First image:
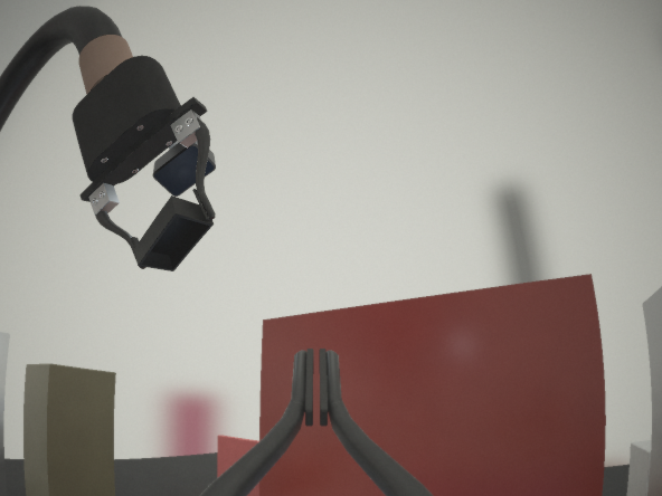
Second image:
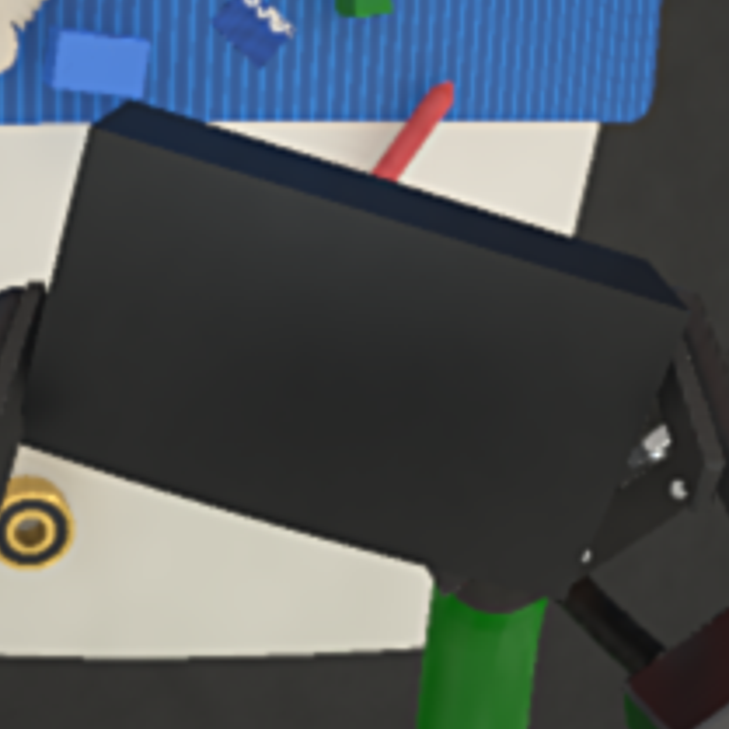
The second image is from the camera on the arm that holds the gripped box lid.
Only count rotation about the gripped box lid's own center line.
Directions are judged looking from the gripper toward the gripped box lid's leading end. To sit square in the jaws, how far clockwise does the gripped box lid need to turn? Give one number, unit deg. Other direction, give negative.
-17
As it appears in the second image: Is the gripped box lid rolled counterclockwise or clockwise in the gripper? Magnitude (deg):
17° clockwise
